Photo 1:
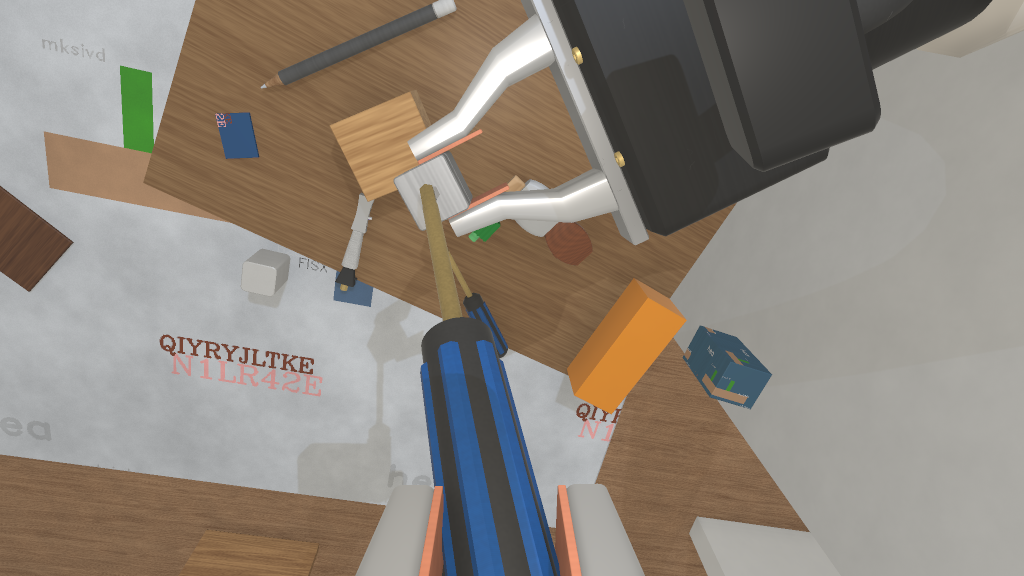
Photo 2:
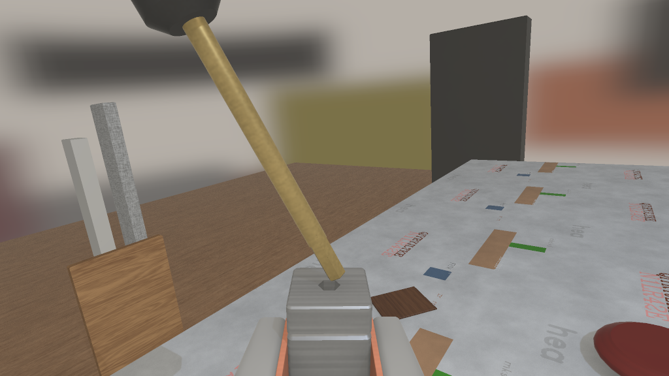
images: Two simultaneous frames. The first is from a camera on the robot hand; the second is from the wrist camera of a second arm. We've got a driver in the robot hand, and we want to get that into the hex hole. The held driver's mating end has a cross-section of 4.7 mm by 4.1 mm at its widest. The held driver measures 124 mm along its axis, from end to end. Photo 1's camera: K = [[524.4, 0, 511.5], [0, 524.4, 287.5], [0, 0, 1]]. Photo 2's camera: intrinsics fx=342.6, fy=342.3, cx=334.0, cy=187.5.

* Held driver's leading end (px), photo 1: (426, 189)
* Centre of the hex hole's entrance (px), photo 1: (431, 193)
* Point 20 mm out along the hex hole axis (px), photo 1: (422, 203)
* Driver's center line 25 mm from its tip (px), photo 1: (436, 236)
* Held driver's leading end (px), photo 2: (337, 275)
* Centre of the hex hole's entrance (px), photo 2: (329, 285)
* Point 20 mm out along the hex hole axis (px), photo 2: (329, 206)
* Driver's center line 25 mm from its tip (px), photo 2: (286, 186)
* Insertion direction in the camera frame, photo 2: [0.00, 0.97, 0.26]
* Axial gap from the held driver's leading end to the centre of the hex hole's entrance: 2 mm
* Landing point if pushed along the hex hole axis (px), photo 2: (337, 284)
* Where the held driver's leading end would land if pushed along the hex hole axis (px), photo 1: (427, 188)
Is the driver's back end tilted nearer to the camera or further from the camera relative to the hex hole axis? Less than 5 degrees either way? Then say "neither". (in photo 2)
neither
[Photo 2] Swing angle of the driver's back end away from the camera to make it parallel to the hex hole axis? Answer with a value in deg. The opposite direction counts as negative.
+1
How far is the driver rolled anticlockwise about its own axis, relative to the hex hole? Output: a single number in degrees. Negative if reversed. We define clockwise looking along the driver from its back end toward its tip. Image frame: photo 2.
-11
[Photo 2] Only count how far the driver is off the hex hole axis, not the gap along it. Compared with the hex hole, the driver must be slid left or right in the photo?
Left
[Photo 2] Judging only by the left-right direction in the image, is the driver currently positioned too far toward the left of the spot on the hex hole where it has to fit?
No
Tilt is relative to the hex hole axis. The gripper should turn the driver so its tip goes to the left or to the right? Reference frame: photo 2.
So the tip goes to the left.
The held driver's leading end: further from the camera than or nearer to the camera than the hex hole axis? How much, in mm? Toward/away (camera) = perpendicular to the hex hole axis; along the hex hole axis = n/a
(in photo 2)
0 mm
